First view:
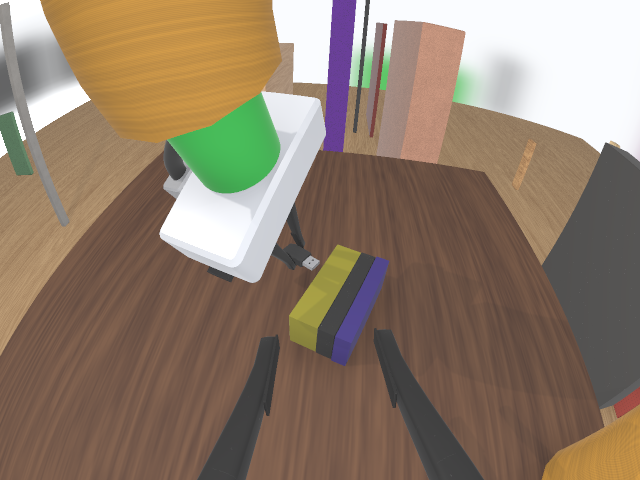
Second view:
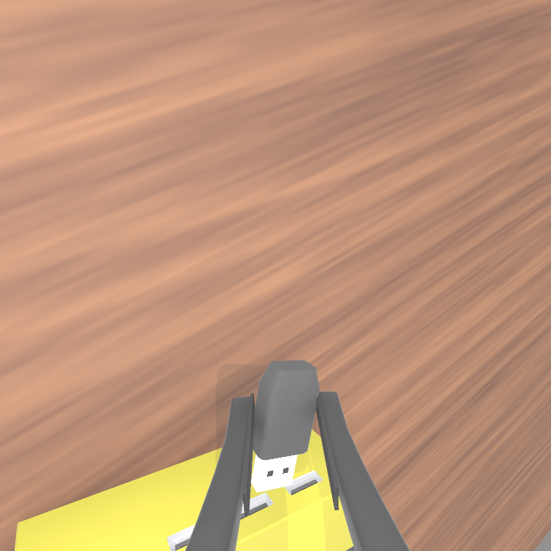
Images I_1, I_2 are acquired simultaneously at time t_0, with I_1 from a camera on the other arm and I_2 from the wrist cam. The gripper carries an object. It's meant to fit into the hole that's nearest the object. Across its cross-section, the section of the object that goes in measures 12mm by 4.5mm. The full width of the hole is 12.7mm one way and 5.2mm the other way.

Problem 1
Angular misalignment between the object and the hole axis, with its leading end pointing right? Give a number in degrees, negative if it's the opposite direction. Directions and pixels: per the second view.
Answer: -11

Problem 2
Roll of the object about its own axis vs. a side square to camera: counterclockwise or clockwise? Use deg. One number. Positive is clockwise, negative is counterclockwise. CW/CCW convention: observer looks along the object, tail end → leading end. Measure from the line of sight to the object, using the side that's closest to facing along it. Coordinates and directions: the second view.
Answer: -35

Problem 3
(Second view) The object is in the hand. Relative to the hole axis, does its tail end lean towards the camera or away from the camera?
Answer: Away

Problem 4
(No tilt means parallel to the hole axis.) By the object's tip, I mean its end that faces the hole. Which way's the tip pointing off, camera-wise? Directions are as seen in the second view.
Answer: Toward the camera.

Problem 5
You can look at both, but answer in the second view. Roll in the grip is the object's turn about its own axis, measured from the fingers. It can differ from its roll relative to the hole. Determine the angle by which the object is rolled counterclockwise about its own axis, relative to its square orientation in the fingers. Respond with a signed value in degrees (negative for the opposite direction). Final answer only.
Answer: 28

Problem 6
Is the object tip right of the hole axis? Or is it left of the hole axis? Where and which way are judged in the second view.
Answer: Right

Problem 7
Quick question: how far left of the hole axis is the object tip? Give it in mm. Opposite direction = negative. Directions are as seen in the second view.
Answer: -6
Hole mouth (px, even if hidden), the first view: [320, 274]
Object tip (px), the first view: [315, 265]
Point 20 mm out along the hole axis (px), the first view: [302, 267]
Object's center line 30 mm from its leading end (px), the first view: [292, 252]
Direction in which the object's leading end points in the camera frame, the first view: [0.79, 0.43, -0.44]
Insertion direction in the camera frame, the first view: [0.90, 0.32, -0.30]
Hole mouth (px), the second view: [251, 506]
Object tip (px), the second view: [271, 484]
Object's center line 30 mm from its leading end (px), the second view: [288, 391]
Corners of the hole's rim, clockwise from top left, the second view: [229, 508], [265, 492], [273, 503], [236, 521]
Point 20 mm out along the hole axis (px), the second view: [250, 450]
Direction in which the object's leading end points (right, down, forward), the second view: [-0.17, 0.98, 0.14]
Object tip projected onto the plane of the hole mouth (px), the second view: [271, 505]
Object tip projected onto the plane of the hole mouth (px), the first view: [323, 268]

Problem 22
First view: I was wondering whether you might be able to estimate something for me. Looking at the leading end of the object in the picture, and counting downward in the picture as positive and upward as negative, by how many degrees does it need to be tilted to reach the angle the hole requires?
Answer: -9°

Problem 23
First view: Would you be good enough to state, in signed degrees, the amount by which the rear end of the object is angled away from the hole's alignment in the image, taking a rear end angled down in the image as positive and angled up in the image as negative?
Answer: -9°

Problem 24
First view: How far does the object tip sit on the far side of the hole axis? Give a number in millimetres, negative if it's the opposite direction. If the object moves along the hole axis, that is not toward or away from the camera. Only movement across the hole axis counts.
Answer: 1

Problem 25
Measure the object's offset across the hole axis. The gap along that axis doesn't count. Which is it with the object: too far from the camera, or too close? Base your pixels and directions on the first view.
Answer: Too far from the camera, 1 mm.
